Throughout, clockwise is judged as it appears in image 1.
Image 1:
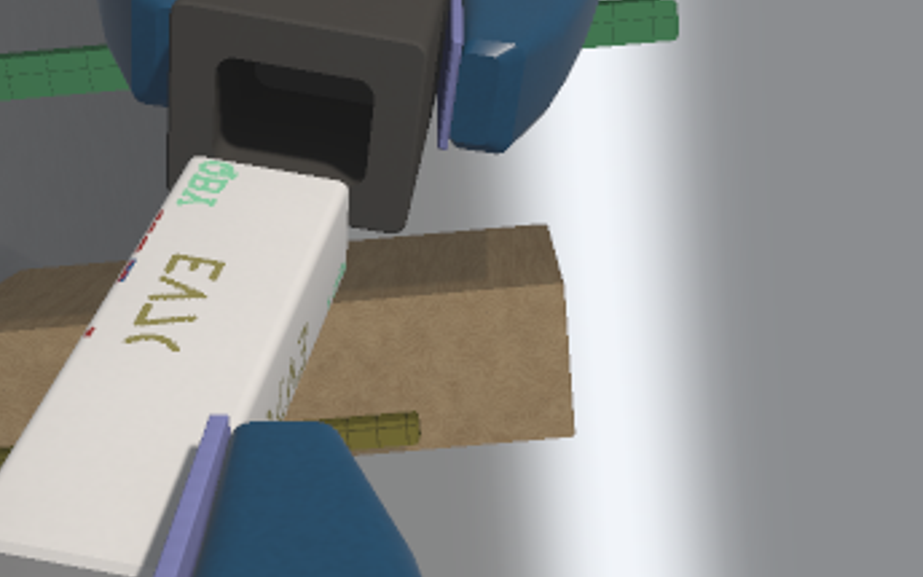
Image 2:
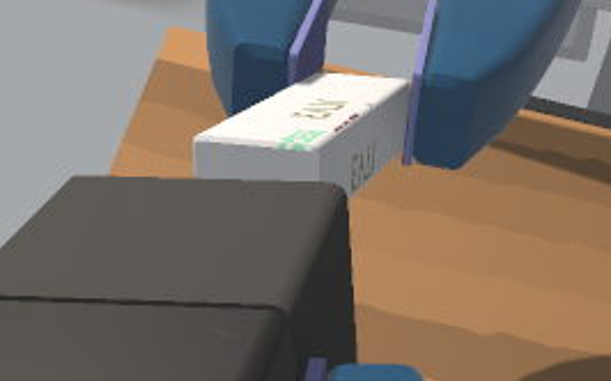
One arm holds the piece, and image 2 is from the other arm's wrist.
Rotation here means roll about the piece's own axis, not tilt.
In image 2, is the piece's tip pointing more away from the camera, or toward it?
toward

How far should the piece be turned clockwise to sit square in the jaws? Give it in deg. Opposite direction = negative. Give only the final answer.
-6

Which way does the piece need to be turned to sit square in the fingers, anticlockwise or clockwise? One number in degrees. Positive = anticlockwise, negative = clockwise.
6
